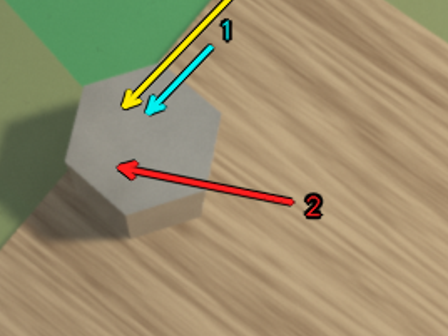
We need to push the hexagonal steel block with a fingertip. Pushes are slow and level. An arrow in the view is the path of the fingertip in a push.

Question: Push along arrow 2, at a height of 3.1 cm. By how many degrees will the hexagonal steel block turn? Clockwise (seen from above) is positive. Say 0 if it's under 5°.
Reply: 48
